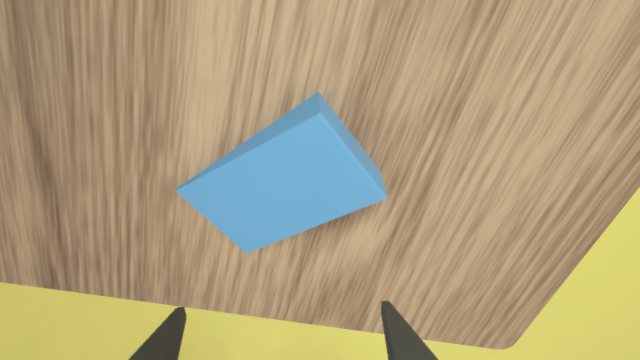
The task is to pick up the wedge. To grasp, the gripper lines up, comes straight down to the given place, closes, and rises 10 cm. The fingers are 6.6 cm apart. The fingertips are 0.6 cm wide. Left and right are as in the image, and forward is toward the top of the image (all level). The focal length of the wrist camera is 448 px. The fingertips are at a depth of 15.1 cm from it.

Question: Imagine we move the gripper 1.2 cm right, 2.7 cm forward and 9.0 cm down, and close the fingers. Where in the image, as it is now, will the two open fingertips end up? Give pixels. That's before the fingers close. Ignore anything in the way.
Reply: (242, 116) and (383, 113)

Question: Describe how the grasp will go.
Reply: It slips out as the fingers close.
